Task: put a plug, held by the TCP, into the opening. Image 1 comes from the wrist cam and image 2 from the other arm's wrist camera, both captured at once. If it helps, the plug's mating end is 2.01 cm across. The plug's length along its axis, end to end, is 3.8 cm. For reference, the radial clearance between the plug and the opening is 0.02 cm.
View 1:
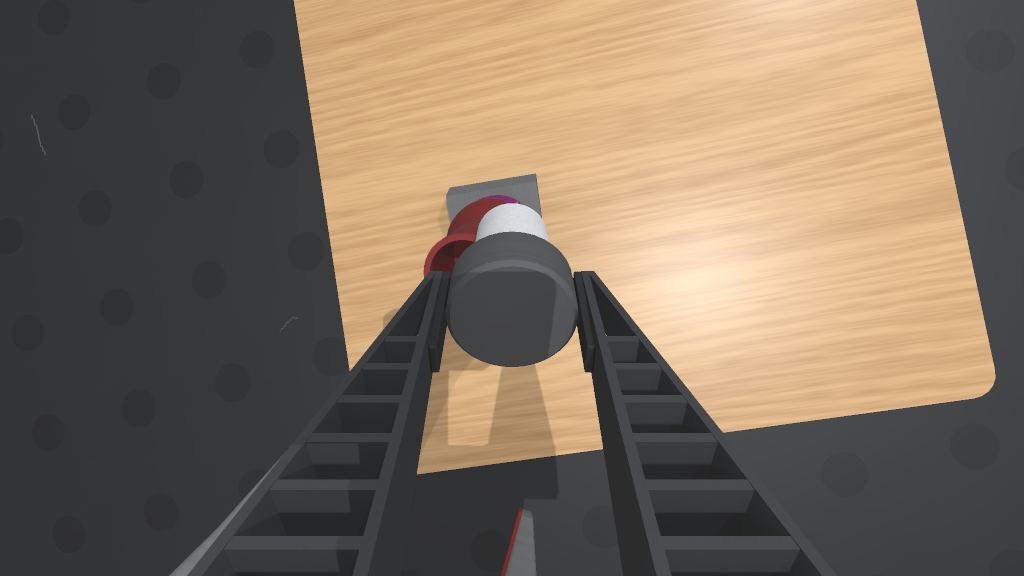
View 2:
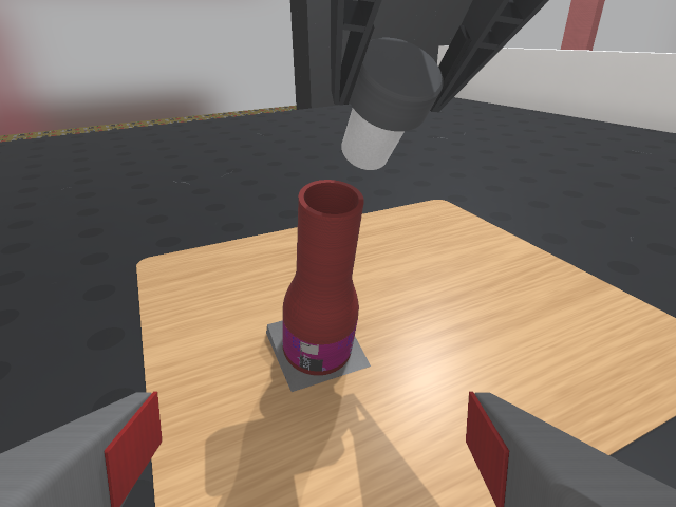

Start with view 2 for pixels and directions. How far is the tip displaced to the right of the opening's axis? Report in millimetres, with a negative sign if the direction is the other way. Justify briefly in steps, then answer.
Tip at (365, 150), opening at (331, 197)
Gap along the axis ≈ 11.3 mm
Pushed straight in, it lands at (361, 176)
Its miss has a component of 26.9 px to the right
Scale that way ≈ 2.59 px/mm
Offset = 26.9 / 2.59 = 10.4 mm
=> 10.4

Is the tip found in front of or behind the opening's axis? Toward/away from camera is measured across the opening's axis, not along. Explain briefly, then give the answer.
View 2: tip at (365, 150), opening at (331, 197)
View 1: tip at (512, 235), opening at (463, 274)
Let g be the gap along the axis, d the offset away from view 2's camera, and s the offset to the right in view 2
s ≈ 10.4 mm
In view 2 it looks 19.0 mm out along the axis: 0.82 g + 0.57 d - 0.02 s = 19.0
In view 1 it looks -16.4 mm out along the axis: 0.26 g - 0.89 d - 0.37 s = -16.4
Solving: g = 11.3 mm, d = 17.4 mm
=> Behind

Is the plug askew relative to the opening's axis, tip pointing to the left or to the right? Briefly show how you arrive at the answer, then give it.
Tip at (365, 150)
30 mm back along its center line: (392, 87)
If it were straight, that would be at (376, 69)
The difference has a component of 16.8 px to the right
At about 3.05 px/mm, that's 16.8 / 3.05 = 5.5 mm
Its tail end leans asin(5.5 / 30) = 11° that way, so its tip points to the left
=> Left

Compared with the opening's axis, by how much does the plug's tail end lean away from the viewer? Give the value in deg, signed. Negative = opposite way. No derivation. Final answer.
-18
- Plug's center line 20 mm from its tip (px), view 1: (512, 274)
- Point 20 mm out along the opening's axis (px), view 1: (450, 289)
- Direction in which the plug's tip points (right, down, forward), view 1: [0.00, -0.55, 0.84]
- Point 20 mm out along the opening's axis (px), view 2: (336, 148)
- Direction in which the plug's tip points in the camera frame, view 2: [-0.24, 0.46, 0.85]
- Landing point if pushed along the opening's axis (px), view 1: (515, 230)

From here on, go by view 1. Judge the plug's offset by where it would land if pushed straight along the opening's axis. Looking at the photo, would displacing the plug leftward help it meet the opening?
Yes

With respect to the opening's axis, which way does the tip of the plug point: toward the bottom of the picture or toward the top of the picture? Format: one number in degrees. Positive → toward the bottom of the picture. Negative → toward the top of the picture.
-20

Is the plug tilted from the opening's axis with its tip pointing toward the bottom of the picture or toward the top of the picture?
Up

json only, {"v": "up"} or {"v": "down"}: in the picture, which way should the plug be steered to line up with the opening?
{"v": "down"}

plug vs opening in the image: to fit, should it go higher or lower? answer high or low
low
